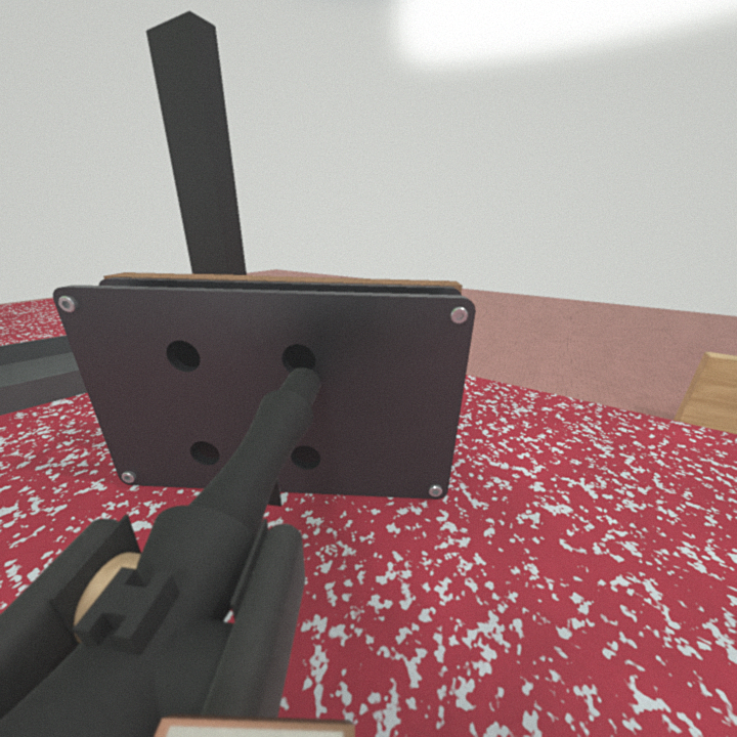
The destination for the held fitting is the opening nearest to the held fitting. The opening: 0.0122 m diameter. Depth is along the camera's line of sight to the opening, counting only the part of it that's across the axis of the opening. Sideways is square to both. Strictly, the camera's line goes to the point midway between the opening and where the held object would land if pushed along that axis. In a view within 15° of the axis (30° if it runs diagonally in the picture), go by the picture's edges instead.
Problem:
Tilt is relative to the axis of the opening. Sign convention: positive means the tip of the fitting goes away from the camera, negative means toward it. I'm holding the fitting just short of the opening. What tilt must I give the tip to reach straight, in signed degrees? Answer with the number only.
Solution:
6
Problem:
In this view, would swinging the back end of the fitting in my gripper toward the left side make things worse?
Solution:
Yes
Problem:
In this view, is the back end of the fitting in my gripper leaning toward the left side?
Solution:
Yes
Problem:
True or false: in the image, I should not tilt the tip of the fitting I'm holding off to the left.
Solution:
False
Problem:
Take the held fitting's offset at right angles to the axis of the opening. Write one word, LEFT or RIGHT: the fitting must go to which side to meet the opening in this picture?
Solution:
LEFT
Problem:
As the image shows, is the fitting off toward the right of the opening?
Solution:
Yes
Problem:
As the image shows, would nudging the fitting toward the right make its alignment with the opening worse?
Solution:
Yes
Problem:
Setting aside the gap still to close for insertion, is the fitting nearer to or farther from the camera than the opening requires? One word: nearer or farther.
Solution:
farther
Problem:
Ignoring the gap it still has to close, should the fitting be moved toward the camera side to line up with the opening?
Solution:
Yes
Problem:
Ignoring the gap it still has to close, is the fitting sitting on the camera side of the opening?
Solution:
No
